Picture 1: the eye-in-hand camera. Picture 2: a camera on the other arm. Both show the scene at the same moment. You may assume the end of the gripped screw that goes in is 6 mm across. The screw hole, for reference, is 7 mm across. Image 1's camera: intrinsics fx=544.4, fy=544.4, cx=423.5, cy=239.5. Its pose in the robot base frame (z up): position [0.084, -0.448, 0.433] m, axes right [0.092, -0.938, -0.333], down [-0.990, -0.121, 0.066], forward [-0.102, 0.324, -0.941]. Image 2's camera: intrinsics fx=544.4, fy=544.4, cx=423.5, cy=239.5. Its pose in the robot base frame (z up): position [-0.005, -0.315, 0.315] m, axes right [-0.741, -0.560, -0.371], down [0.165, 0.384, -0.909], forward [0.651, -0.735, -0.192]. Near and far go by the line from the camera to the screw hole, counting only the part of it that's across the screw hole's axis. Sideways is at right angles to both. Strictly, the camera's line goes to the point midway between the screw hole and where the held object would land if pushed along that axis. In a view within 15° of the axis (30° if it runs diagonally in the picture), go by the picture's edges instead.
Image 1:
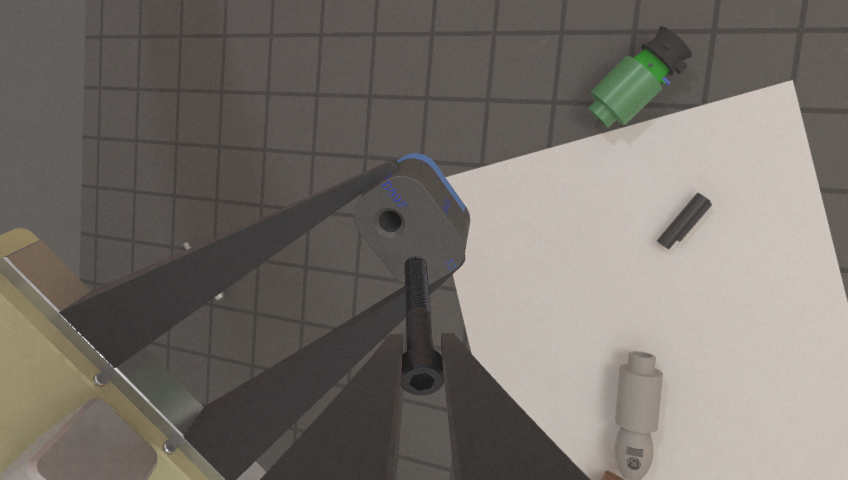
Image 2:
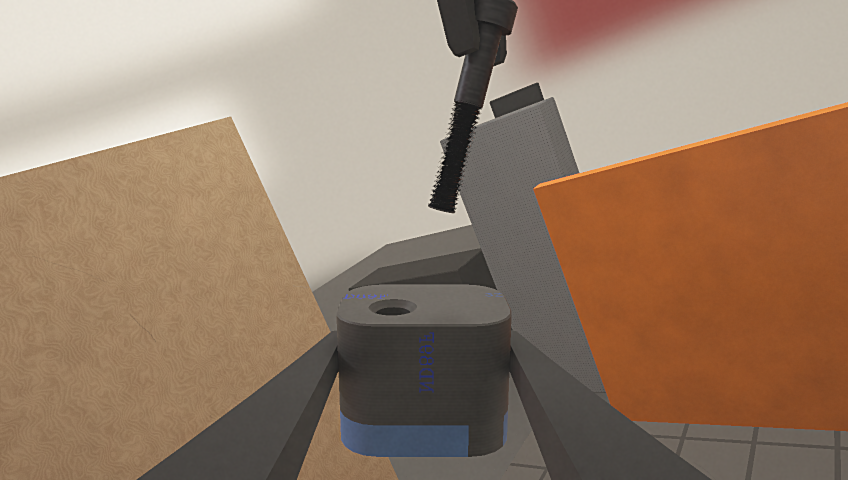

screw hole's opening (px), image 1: [389, 223]
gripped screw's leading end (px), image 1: [415, 264]
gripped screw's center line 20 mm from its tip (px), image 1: [418, 313]
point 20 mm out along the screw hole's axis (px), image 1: [374, 250]
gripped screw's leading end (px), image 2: [441, 209]
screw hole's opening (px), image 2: [392, 306]
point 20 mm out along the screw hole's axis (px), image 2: [391, 206]
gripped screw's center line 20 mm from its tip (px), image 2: [466, 110]
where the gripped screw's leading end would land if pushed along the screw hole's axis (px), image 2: [440, 296]
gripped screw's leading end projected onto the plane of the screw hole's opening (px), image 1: [424, 238]
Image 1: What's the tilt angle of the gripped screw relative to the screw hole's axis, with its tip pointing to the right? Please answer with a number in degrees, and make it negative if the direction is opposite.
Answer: -13
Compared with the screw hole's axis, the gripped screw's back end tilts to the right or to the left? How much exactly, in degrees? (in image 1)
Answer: 13° right
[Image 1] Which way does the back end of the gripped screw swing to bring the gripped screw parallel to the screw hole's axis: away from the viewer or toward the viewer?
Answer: toward
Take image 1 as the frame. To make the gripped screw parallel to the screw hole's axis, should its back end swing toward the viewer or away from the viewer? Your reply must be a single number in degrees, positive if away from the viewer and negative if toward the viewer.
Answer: -5
